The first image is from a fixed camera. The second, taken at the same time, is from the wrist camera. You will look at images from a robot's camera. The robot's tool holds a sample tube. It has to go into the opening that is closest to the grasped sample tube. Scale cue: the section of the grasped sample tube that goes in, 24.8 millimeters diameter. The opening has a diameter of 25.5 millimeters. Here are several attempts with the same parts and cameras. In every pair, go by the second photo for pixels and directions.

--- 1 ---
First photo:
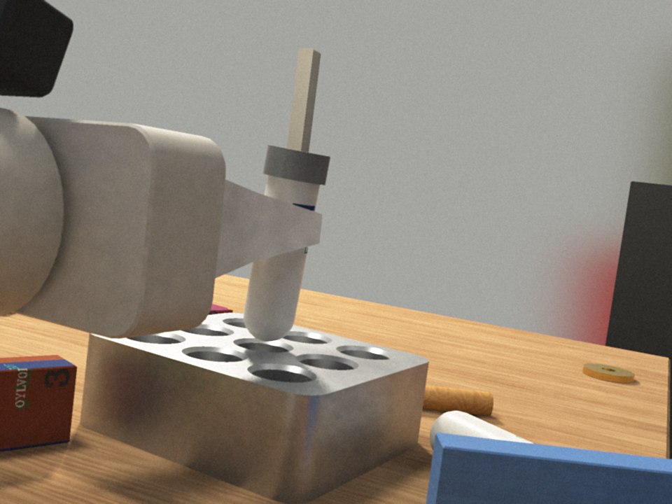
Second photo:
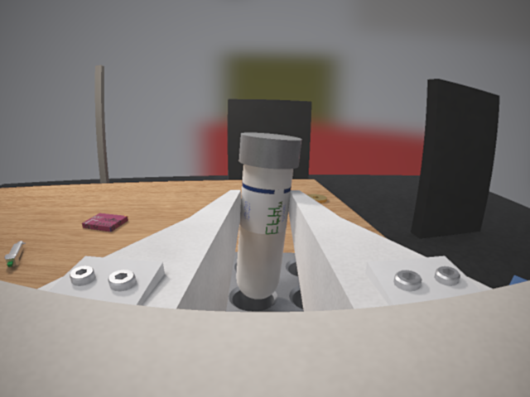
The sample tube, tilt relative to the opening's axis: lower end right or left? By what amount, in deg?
4° left
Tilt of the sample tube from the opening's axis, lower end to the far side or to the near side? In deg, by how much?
0°
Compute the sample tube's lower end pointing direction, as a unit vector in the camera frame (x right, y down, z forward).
[-0.09, 0.95, 0.29]

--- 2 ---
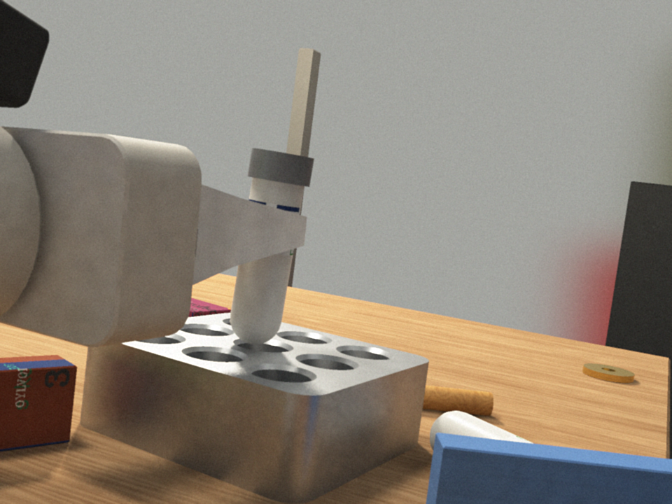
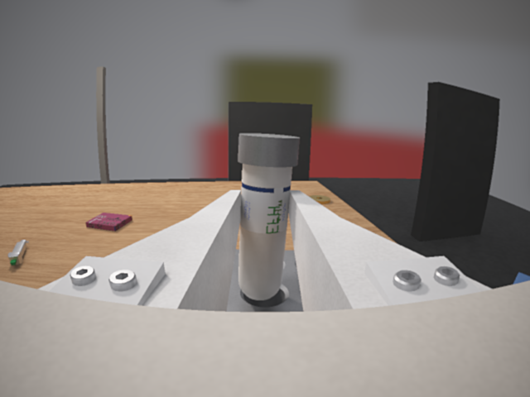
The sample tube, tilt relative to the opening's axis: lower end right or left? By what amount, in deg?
2° left
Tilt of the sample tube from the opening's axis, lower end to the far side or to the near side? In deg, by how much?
1° to the near side
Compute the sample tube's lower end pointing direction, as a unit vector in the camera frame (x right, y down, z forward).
[-0.06, 0.96, 0.26]

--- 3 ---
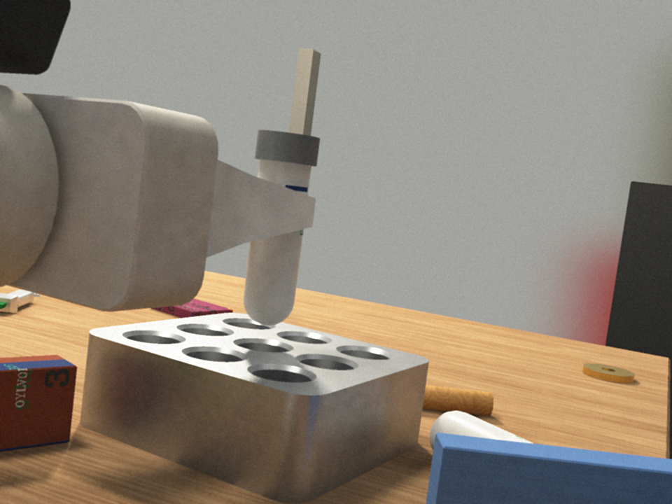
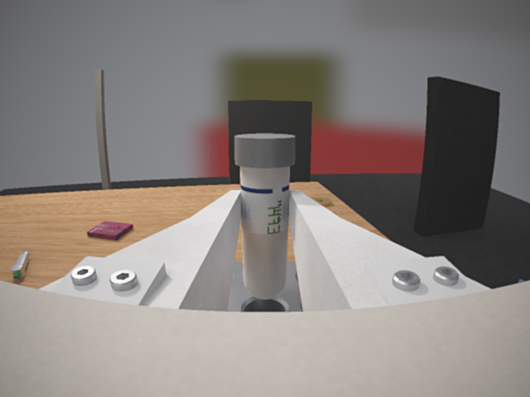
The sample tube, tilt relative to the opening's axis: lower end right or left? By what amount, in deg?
0°
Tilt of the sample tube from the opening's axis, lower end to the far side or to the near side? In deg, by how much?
0°
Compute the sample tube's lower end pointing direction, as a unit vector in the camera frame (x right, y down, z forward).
[0.00, 0.96, 0.29]

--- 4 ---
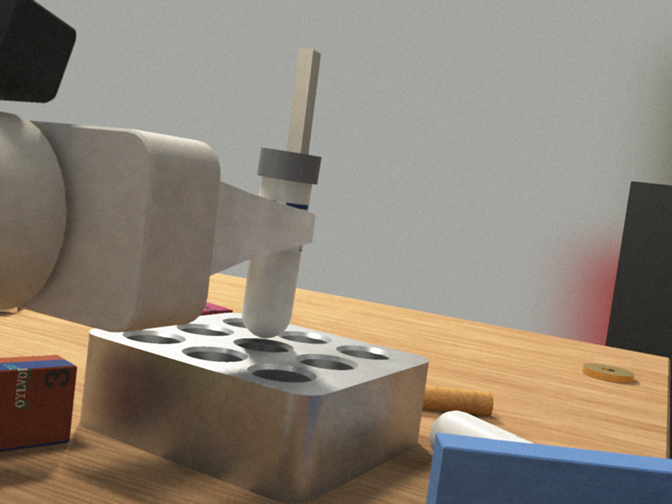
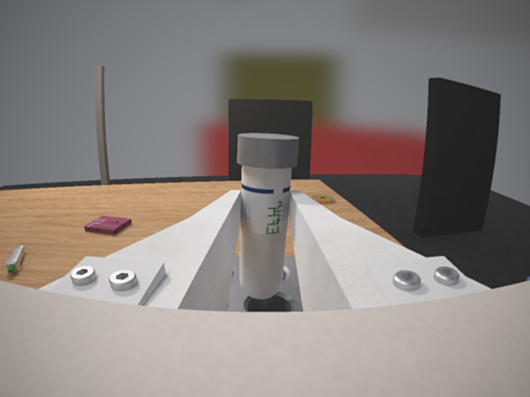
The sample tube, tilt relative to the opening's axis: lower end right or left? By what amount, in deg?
2° left
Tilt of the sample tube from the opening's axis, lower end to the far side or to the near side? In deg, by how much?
0°
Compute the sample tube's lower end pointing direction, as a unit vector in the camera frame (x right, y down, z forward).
[-0.05, 0.96, 0.29]
